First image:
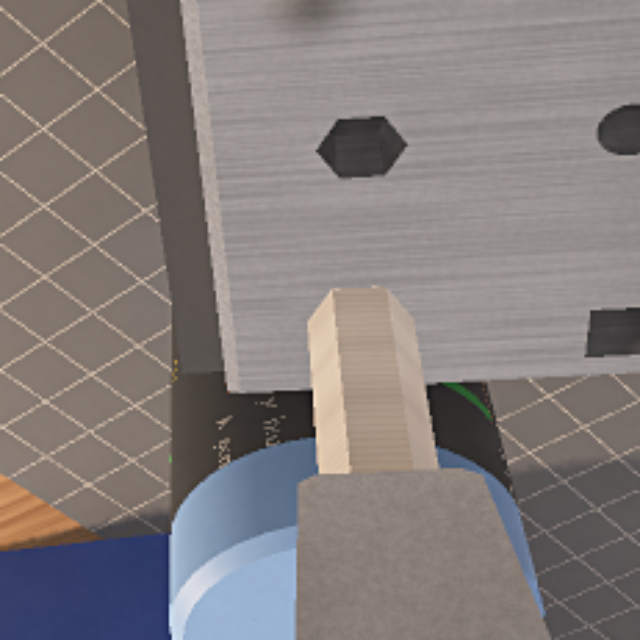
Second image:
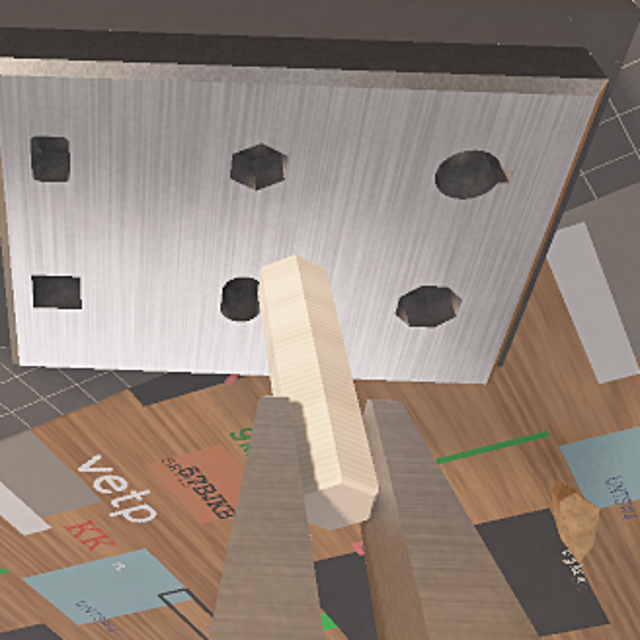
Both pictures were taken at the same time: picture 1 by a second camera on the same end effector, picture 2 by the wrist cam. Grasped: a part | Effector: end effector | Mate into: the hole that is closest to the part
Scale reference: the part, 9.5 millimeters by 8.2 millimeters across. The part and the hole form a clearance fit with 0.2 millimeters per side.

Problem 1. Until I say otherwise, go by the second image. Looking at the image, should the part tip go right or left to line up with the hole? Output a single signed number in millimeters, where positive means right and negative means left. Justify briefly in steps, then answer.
Tip at (290, 277), hole at (258, 167)
Gap along the axis ≈ 24.2 mm
Pushed straight in, it lands at (272, 152)
Its miss has a component of 15.5 px right
Scale that way ≈ 6.54 px/mm
Offset = 15.5 / 6.54 = 2.4 mm
=> -2.4
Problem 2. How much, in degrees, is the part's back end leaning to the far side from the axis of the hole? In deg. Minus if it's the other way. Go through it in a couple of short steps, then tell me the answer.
Tip at (290, 277)
20 mm back along its center line: (318, 420)
If it were straight, that would be at (312, 423)
The difference has a component of 2.6 px to the near side
At about 5.43 px/mm, that's 2.6 / 5.43 = 0.5 mm
Its back end leans asin(0.5 / 20) = 1° that way, so its tip points to the far side
=> -1
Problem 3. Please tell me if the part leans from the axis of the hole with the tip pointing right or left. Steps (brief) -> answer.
Tip at (290, 277)
20 mm back along its center line: (318, 420)
If it were straight, that would be at (312, 423)
The difference has a component of 6.6 px right
At about 9.27 px/mm, that's 6.6 / 9.27 = 0.7 mm
Its back end leans asin(0.7 / 20) = 2° that way, so its tip points left
=> left
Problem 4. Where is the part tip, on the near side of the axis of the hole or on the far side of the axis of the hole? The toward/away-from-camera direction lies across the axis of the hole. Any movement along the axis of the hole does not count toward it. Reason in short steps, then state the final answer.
The second image: tip at (290, 277), hole at (258, 167)
The first image: tip at (359, 315), hole at (361, 147)
Let g be the gap along the axis, d the offset away from the second image's camera, and s the offset to the right in the second image
s ≈ 2.4 mm
In the second image it looks 14.3 mm out along the axis: 0.68 g + 0.74 d - 0.01 s = 14.3
In the first image it looks -3.0 mm across the axis (right is positive): 1.0 d - 0.08 s = -3.0
Solving: g = 24.1 mm, d = -2.8 mm
=> near side
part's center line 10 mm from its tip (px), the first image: (370, 408)
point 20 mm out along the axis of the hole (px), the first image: (388, 291)
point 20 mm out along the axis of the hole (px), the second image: (271, 268)
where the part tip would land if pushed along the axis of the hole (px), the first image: (331, 137)
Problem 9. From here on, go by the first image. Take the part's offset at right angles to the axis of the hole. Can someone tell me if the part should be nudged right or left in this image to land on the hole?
It should be nudged right.
